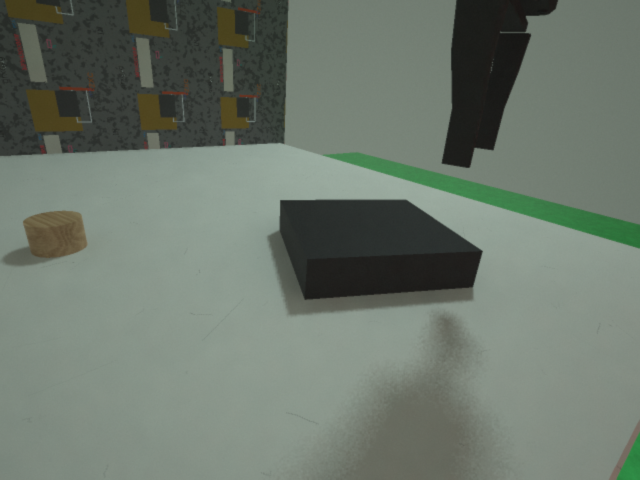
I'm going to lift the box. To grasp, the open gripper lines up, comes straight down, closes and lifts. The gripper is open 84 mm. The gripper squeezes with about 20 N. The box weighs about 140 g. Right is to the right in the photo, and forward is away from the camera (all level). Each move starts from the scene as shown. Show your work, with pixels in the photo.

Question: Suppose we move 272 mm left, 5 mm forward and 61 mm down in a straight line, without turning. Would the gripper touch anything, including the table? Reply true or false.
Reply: Path of the gripper's tip: (471, 155) to (66, 216)
Height above the table: 104 mm to 43 mm
Nothing is in the way.
Answer: false

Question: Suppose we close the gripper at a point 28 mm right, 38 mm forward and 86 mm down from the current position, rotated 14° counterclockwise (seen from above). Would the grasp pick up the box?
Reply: Open fingertips: (464, 276) and (461, 236)
Their height above the table: 18 mm
Way in: clear.
The fingers overlap it by 14 mm from their tips.
They meet a corner or a slope.
That's too steep for friction to hold.
Answer: No.

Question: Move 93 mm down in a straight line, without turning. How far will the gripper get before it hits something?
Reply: Path of the gripper's tip: (471, 155) to (442, 282)
Height above the table: 104 mm to 11 mm
After 73 mm, a finger hits the box at (452, 235).
Answer: About 73 mm
